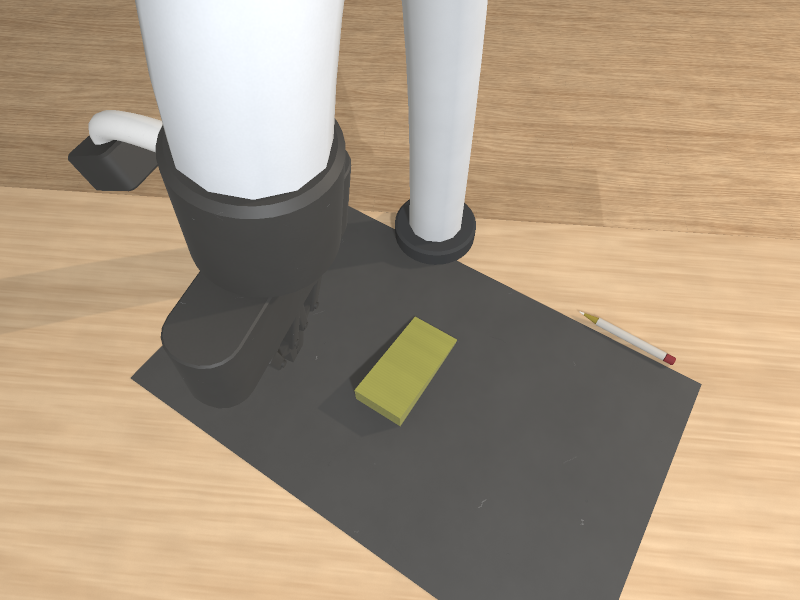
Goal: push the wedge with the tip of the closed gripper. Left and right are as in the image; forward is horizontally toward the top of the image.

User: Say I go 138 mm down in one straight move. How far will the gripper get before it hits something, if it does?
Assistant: All the way
